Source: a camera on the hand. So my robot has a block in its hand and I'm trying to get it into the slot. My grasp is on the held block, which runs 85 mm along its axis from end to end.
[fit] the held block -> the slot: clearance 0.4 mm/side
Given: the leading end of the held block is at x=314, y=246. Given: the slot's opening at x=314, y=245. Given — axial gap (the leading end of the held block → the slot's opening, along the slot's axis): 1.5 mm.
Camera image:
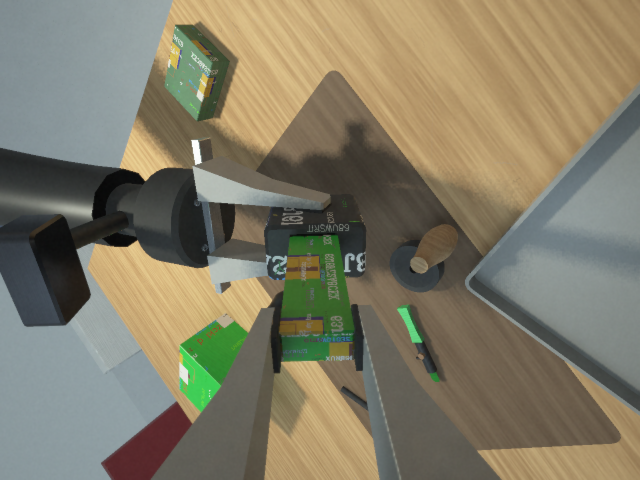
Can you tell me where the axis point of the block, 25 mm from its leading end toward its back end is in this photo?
x=314, y=267
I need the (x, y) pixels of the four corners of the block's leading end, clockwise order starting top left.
x=291, y=237, x=336, y=236, x=336, y=255, x=292, y=256
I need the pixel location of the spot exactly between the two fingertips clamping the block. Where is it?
x=316, y=321
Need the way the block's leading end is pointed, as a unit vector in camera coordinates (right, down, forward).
[0.00, -0.41, 0.91]
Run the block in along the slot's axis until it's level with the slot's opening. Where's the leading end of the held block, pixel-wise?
x=314, y=245
